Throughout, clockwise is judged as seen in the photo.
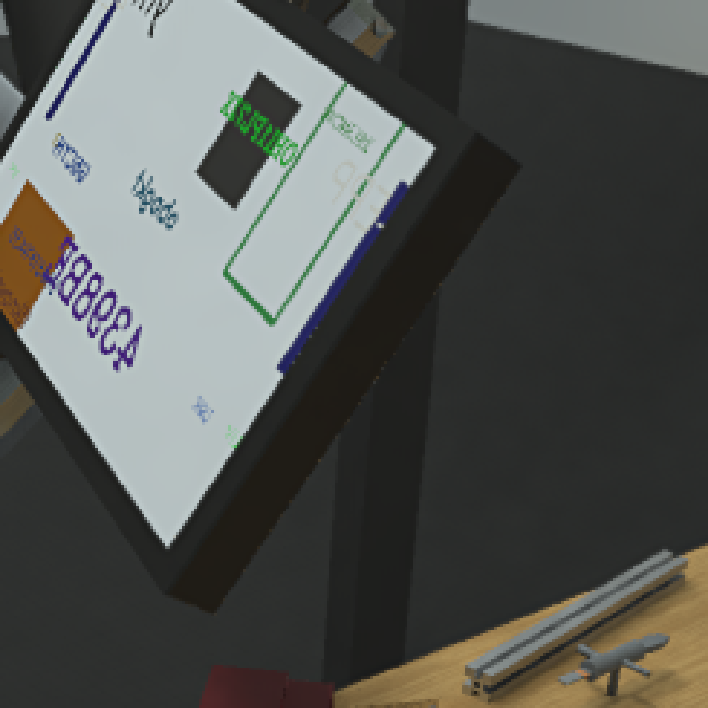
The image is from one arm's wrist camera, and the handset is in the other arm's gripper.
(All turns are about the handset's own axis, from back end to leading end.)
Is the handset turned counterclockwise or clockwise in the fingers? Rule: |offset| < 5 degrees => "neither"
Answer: counterclockwise
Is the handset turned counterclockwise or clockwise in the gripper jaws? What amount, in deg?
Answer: counterclockwise, 15 degrees
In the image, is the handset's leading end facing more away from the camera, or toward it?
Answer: toward
